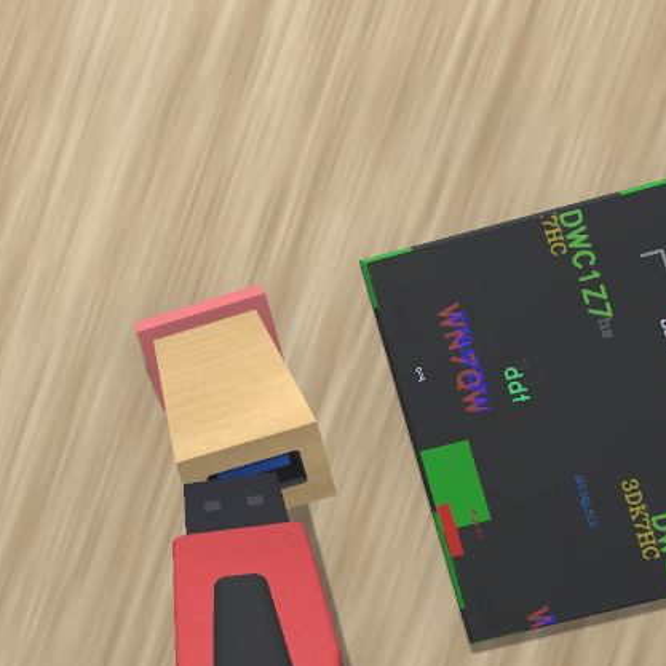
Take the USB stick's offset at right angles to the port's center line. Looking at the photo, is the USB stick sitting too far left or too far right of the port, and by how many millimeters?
Too far left, 3.6 mm
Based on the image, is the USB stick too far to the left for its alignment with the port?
Yes
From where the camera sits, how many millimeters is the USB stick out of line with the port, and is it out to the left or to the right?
3.6 mm, to the left
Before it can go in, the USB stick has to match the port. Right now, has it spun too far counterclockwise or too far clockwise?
clockwise
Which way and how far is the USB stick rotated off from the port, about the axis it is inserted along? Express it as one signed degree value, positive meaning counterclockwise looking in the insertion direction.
-7°
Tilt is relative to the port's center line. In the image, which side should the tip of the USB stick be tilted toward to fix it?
Left
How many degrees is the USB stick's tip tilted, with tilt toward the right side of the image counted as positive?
4°
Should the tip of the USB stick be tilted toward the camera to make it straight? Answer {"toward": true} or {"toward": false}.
{"toward": true}
